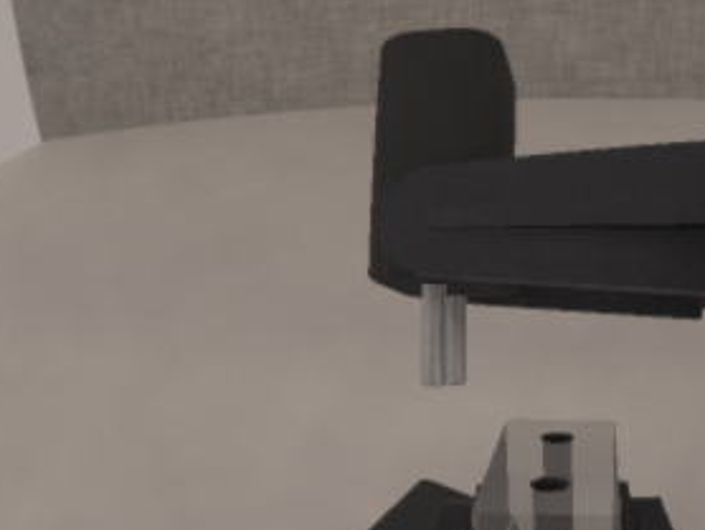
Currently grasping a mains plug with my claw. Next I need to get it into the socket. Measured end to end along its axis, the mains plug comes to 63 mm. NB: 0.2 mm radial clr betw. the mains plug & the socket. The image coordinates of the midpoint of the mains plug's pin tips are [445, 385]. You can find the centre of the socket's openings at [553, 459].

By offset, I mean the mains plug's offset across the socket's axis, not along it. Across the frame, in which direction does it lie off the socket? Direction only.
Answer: left
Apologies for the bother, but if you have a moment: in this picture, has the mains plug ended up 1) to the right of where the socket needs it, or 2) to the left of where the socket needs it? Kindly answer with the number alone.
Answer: 2
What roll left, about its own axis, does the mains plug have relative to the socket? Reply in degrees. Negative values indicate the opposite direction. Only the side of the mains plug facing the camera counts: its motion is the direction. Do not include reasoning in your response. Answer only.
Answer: +0.1
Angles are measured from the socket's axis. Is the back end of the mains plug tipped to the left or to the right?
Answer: right
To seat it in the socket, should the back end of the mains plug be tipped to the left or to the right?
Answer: left
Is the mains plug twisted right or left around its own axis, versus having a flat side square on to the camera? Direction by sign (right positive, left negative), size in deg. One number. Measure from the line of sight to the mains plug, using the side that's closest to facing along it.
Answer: -12.4
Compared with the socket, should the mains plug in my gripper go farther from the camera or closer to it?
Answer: It should go closer to the camera.
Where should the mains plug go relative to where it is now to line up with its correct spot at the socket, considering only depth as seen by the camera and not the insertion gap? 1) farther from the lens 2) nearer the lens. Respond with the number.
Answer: 2
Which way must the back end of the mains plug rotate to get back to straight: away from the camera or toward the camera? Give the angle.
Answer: Toward the camera, 15.0°
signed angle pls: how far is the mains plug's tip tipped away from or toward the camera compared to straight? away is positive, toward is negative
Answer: -15.0°
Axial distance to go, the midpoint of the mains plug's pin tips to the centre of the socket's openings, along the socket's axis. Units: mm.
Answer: 5 mm
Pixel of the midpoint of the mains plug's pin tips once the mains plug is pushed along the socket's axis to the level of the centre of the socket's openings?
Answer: [446, 409]
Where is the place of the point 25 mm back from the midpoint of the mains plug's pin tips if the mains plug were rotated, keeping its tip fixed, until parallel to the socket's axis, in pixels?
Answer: [439, 250]
